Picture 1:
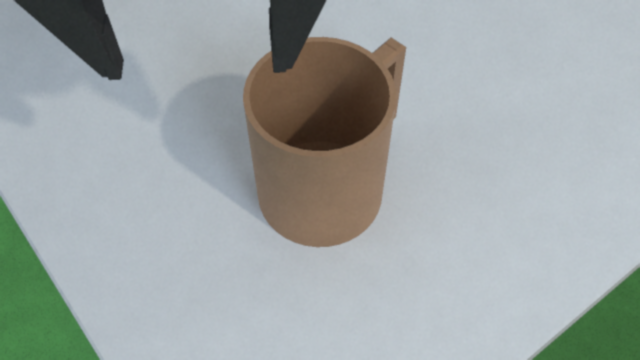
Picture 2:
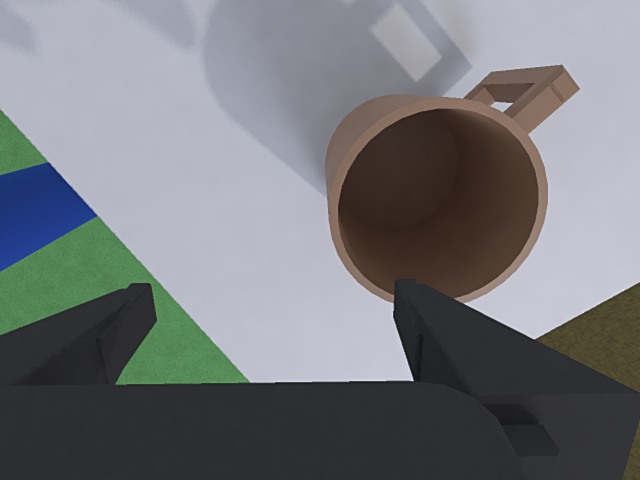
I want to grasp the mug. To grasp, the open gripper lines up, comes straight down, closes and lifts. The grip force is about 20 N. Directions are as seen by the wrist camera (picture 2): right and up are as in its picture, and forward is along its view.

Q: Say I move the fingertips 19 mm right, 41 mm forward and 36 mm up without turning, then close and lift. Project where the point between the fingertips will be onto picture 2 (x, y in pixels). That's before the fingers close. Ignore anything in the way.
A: [334, 193]

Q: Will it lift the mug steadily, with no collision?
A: Yes

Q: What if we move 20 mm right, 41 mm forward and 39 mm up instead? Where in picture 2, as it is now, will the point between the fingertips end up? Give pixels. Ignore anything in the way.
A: [335, 186]

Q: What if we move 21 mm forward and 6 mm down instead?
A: [280, 308]

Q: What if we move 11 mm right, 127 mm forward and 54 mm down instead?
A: [316, 360]

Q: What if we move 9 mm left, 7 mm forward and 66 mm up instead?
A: [248, 85]
